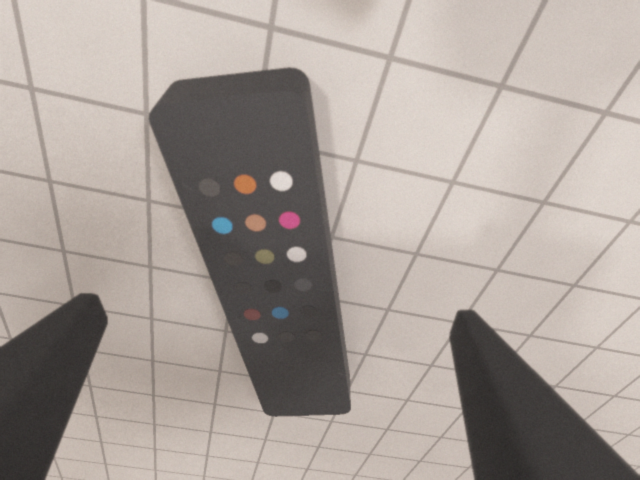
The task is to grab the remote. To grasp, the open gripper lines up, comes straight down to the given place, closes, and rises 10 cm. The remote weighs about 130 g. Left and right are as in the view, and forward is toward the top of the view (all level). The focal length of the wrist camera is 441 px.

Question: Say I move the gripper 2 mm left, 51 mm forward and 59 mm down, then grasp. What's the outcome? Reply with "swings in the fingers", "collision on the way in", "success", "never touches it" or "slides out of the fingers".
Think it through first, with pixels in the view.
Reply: Open fingertips: (125, 20) and (438, 32)
Their height above the table: 10 mm
Way in: clear.
Between the pads: nothing. They close 9 mm to the side of it.
Answer: never touches it
